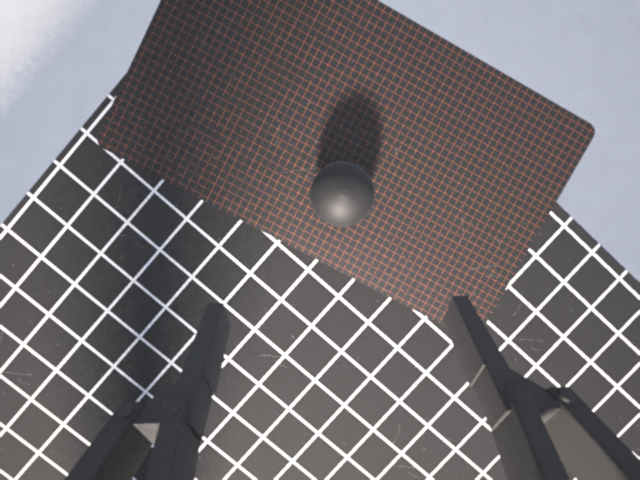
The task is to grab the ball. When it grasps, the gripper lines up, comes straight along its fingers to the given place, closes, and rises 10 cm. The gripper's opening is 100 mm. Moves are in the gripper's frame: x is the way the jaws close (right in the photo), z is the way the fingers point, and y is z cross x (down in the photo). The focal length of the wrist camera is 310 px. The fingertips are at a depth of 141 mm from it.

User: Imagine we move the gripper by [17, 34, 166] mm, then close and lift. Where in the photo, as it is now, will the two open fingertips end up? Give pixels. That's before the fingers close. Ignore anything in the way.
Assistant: [287, 190] and [394, 188]

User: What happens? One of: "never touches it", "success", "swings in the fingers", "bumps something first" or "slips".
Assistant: success
